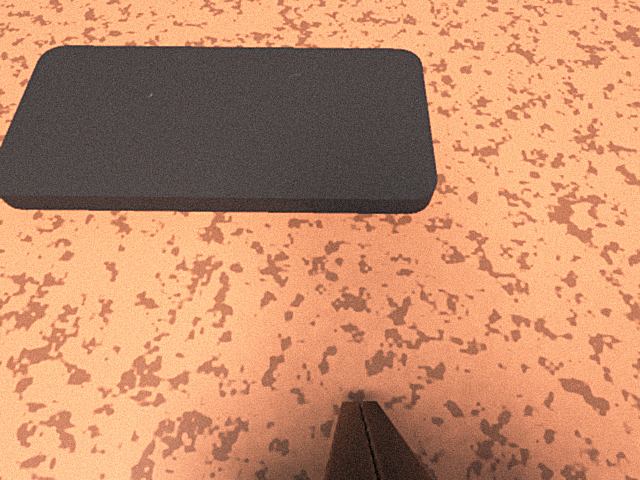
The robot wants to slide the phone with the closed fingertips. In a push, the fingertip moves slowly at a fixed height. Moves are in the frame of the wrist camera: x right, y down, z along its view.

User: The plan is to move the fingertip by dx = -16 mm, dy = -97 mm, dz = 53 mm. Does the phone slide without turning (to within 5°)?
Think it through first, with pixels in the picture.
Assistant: The push goes from (358, 428) to (302, 98).
In the picture, it goes mostly up.
The center of mass is at (224, 123).
The push's line passes right of the center of mass.
Pushing up, right of the center of mass, turns it counterclockwise.
Answer: No

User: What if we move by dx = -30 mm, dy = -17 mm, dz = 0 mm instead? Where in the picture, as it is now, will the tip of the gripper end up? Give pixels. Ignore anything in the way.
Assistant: (237, 360)
